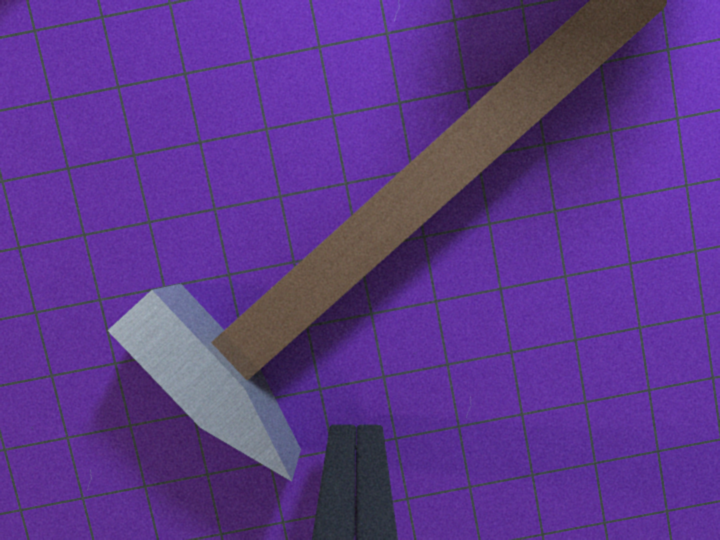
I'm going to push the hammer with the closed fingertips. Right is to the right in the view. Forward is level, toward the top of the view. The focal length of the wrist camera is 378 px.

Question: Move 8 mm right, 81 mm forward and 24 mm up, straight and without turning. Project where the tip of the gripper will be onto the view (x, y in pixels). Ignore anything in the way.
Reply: [380, 260]

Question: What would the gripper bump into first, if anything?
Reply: Nothing
